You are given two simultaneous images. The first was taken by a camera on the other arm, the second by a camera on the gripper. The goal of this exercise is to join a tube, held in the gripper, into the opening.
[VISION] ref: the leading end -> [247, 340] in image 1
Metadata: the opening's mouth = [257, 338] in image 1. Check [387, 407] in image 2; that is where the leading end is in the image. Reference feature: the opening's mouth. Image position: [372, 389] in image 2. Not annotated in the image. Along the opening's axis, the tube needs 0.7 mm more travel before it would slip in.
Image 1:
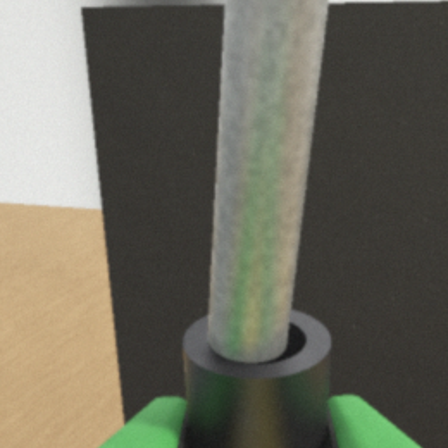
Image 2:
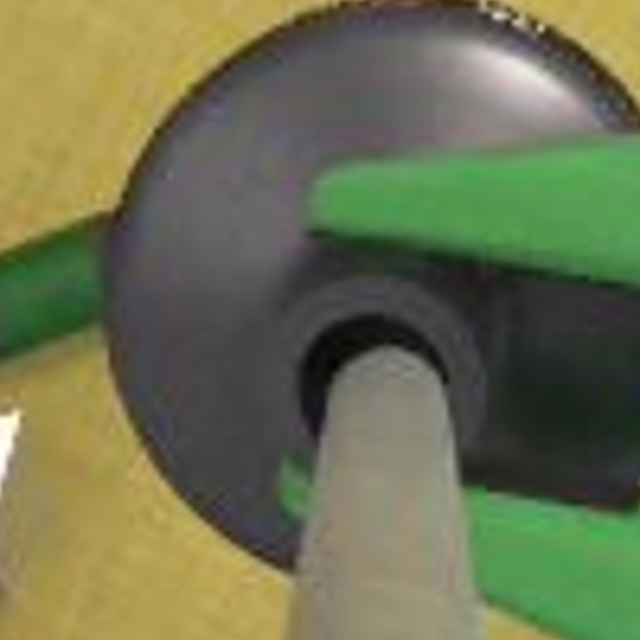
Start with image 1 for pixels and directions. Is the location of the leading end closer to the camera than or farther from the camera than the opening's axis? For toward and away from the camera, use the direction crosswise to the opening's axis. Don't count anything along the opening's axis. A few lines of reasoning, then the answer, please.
Image 1: leading end at [247, 340], opening at [257, 338]
Image 2: leading end at [387, 407], opening at [372, 389]
Let g be the gap along the axis, d the offset away from image 1's camera, and s the offset to the right in image 1
s ≈ -1.4 mm
In image 1 it looks -0.2 mm out along the axis: 0.87 g + 0.49 d = -0.2
In image 2 it looks 1.9 mm across the axis (right is positive): -0.97 d - 0.22 s = 1.9
Solving: g = 0.7 mm, d = -1.6 mm
Final answer: closer
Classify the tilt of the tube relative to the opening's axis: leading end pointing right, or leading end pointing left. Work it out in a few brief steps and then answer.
Leading end at [247, 340]
30 mm back along its center line: [266, 122]
If it were straight, that would be at [244, 118]
The difference has a component of 22.1 px right
At about 8.55 px/mm, that's 22.1 / 8.55 = 2.6 mm
Its back end leans asin(2.6 / 30) = 5° that way, so its leading end points left
Final answer: left
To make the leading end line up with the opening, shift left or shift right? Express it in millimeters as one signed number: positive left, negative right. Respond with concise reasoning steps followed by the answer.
Leading end at [247, 340], opening at [257, 338]
Gap along the axis ≈ 0.7 mm
Pushed straight in, it lands at [247, 344]
Its miss has a component of 10.0 px left
Scale that way ≈ 7.15 px/mm
Offset = 10.0 / 7.15 = 1.4 mm
Final answer: -1.4
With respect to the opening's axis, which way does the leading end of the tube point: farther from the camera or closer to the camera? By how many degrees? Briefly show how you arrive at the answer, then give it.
If it were straight, the tube would be seen about 61° from end-on
It's seen about 57° from end-on
Its back end leans 61 - 57 = 4° closer to the camera, so its leading end points farther from the camera
Final answer: farther, 4°
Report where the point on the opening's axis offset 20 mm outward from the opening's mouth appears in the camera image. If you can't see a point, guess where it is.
[256, 201]
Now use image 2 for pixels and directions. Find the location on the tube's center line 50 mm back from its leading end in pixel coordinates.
[385, 504]
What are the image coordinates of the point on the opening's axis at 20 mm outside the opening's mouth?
[354, 439]
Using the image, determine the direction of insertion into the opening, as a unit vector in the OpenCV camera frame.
[0.05, -0.22, 0.97]
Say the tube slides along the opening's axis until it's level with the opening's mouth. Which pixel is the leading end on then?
[388, 406]
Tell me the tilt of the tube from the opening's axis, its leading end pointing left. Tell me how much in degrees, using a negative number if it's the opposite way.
4
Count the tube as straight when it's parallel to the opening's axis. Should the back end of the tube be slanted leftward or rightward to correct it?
It should be slanted leftward.
